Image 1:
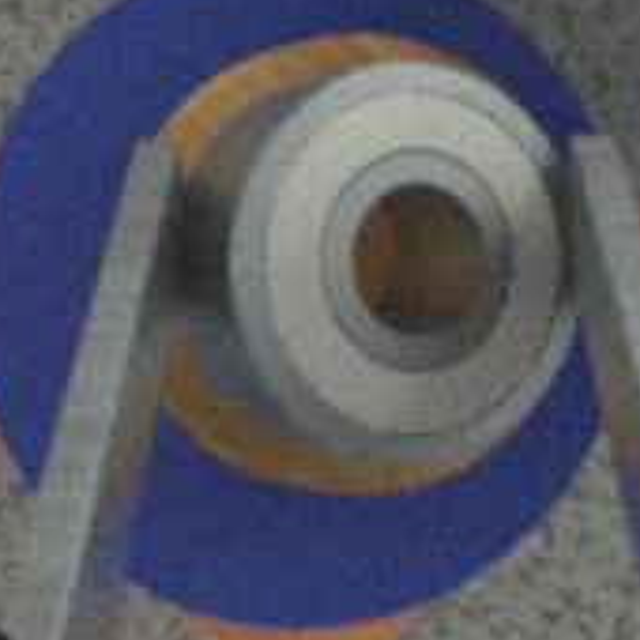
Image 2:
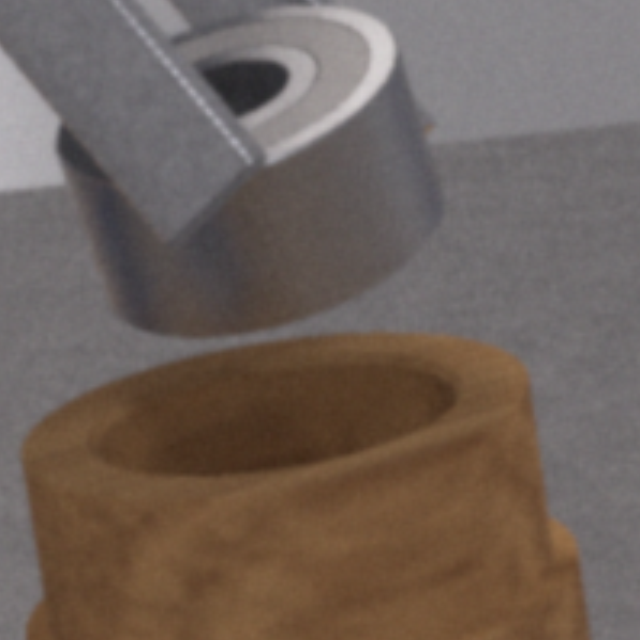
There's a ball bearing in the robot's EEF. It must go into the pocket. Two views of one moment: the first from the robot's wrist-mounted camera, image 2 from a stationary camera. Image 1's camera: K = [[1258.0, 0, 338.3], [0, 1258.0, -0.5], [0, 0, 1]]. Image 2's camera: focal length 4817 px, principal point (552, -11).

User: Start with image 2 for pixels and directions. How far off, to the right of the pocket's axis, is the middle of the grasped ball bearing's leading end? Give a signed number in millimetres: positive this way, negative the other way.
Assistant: 2.0
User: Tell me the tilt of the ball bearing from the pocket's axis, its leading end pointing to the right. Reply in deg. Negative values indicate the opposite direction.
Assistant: 9
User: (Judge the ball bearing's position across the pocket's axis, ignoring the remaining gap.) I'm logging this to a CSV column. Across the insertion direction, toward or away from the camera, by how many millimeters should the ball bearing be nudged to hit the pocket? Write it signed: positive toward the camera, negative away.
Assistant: 4.4
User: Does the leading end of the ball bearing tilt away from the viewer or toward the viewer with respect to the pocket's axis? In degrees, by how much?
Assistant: 12 deg away
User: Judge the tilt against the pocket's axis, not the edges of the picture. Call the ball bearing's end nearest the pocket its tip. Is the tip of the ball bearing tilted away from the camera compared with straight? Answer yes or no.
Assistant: yes
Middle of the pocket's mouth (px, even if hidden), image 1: (366, 255)
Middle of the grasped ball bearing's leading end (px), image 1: (338, 254)
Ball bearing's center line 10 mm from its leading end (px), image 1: (393, 257)
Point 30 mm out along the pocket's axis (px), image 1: (449, 247)
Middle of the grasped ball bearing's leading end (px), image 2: (274, 242)
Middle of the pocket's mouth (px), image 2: (275, 412)
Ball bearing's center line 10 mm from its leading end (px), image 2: (239, 137)
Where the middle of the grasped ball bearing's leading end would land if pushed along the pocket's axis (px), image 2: (297, 392)
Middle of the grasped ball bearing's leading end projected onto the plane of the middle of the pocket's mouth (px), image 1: (314, 256)
